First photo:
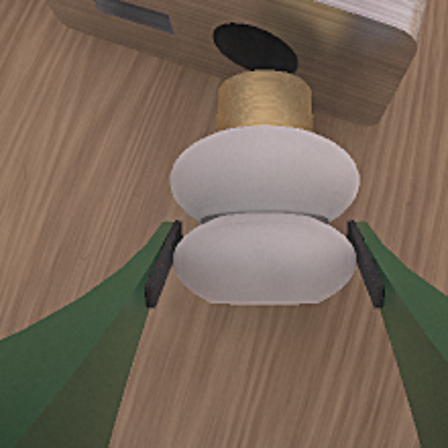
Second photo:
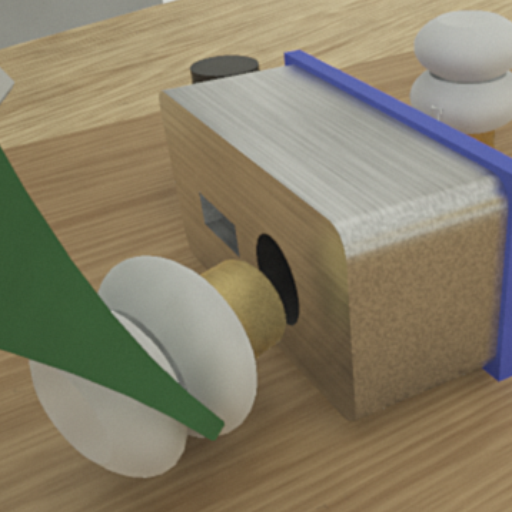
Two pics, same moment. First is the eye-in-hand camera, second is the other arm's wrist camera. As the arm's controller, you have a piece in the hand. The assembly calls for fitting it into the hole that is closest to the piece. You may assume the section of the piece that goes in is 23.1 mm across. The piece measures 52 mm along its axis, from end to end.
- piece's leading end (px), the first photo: (264, 90)
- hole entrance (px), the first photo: (255, 51)
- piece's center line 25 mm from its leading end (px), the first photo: (264, 188)
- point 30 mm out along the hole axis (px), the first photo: (210, 154)
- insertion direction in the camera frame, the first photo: [0.35, -0.85, 0.39]
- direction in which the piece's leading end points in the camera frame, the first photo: [0.00, -0.92, 0.40]
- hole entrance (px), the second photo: (277, 280)
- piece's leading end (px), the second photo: (252, 302)
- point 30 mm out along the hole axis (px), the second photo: (162, 316)
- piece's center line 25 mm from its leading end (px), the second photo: (172, 352)
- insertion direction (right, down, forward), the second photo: [0.84, -0.36, 0.40]
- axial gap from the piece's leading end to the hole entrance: 0.97 cm
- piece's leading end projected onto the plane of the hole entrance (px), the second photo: (288, 290)
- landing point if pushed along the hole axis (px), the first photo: (277, 58)
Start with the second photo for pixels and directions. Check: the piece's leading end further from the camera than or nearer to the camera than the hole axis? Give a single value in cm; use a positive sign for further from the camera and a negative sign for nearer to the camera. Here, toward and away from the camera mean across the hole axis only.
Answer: -0.54
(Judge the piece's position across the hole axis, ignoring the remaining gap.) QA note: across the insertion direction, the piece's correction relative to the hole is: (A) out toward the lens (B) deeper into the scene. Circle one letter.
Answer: B
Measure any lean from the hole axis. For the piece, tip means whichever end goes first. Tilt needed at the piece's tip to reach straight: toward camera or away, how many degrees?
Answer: Toward, 17°
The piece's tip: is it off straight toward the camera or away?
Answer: Away, by 17°.
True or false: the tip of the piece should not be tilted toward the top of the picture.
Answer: True
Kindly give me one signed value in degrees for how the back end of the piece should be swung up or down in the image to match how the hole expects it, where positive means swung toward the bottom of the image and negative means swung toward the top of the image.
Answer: -11°
